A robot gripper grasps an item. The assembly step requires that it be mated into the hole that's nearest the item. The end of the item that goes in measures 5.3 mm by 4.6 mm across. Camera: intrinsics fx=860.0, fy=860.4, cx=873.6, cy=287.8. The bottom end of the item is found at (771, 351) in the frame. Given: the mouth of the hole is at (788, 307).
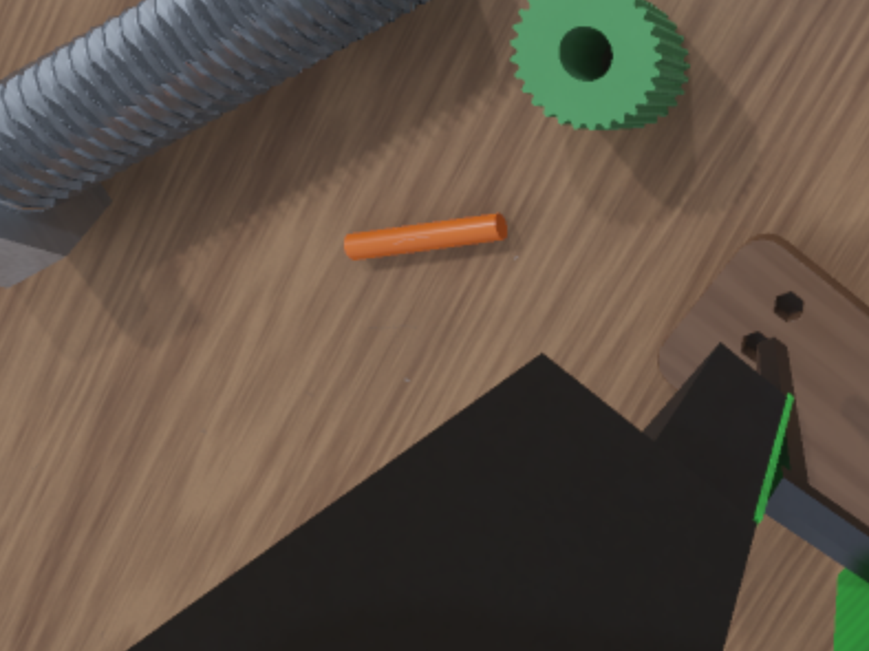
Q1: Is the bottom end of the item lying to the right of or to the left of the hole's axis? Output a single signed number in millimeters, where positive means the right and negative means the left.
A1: -1.0

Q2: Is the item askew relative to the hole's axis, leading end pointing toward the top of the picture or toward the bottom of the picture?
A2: Up

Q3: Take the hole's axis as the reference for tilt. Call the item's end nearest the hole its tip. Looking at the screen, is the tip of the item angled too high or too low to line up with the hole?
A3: Too high

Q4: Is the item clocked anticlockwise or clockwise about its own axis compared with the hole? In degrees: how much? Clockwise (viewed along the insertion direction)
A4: Clockwise, 2°

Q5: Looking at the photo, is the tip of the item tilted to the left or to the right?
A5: To the left.

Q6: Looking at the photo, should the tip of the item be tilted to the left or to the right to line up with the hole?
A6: To the right.

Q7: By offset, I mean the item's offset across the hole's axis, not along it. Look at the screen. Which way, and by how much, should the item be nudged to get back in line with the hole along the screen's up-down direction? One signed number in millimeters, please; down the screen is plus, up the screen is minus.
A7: -2.6 mm

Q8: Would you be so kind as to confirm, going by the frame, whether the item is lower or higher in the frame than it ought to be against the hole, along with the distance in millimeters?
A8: Lower, 2.6 mm
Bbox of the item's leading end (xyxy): [755, 336, 786, 366]
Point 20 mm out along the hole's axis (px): (778, 333)
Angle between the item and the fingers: 11°
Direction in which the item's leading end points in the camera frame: [-0.15, -0.30, 0.94]
